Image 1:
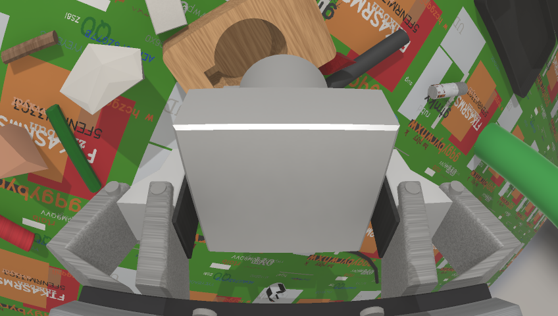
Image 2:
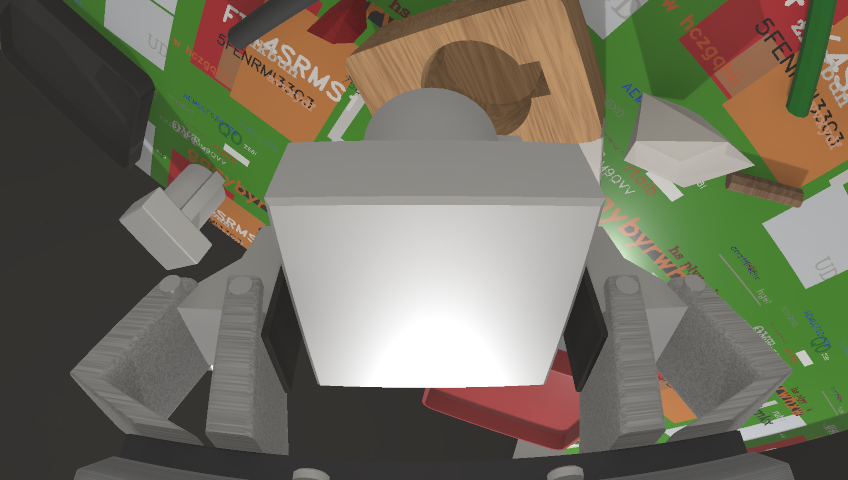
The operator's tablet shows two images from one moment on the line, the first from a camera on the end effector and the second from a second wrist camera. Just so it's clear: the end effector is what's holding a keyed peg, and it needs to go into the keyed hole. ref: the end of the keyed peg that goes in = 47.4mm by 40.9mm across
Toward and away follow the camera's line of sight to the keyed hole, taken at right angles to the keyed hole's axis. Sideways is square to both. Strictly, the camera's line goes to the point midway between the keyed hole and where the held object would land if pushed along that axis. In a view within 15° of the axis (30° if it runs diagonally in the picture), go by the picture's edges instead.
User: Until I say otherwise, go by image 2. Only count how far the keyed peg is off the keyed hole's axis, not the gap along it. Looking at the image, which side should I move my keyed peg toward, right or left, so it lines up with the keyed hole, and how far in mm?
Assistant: Right, 3.7 mm
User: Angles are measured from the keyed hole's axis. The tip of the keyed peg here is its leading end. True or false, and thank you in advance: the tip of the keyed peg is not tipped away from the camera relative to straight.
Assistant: False
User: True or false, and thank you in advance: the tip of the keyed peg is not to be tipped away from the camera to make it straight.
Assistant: True
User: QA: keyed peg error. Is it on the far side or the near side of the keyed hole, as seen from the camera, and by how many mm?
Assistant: Near side, 5.8 mm
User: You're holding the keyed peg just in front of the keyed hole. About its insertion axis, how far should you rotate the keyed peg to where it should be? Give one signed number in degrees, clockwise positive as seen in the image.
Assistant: -25°
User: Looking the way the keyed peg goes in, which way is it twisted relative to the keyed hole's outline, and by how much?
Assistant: Clockwise, 25°
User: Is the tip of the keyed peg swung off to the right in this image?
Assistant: No.
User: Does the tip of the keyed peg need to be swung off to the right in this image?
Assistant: Yes.
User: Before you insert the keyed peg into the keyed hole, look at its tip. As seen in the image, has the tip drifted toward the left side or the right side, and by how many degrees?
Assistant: The left side, 16 degrees
